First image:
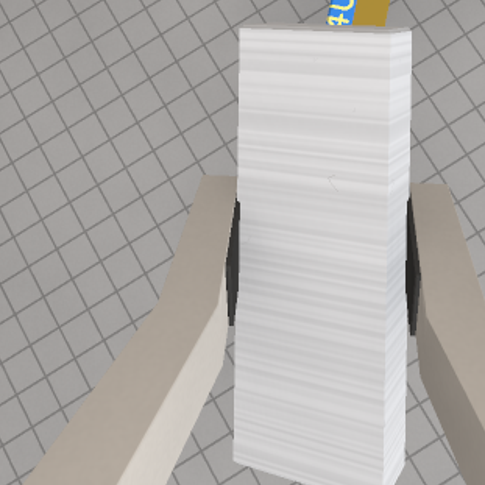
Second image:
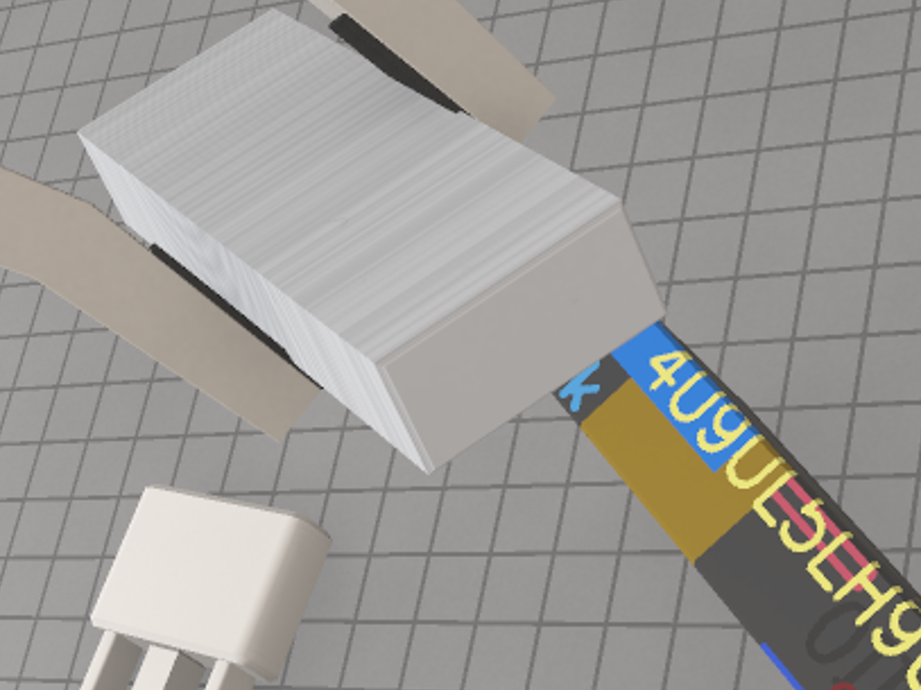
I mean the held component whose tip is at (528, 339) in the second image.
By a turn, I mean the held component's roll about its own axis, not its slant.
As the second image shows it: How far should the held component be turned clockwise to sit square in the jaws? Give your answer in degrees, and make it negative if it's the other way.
-20.9
